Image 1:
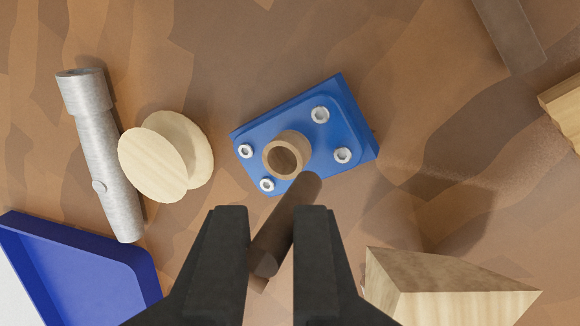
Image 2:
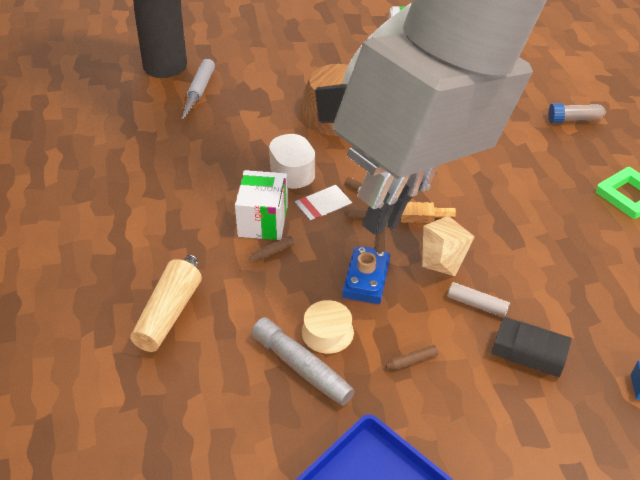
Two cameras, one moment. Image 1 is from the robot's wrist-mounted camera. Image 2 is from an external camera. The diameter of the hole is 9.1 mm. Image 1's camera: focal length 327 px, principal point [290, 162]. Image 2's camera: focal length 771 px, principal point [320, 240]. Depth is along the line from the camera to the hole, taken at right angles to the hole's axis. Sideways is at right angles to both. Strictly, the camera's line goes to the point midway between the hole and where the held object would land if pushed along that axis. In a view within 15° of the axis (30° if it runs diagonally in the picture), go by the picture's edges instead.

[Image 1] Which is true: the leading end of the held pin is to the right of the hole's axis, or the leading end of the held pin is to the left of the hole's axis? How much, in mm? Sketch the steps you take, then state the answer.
Tip at [313, 174], hole at [281, 160]
Gap along the axis ≈ 0.5 mm
Pushed straight in, it lands at [314, 173]
Its miss has a component of 33.9 px right
Scale that way ≈ 3.61 px/mm
Offset = 33.9 / 3.61 = 9.4 mm
Answer: Right, 9.4 mm
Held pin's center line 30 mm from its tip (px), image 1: [270, 246]
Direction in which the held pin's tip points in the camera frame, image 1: [0.35, -0.44, 0.83]
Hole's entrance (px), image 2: [367, 258]
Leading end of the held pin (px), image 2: [379, 252]
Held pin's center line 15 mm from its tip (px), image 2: [380, 237]
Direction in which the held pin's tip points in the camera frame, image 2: [-0.01, 0.69, 0.72]
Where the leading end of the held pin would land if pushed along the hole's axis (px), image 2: [379, 253]
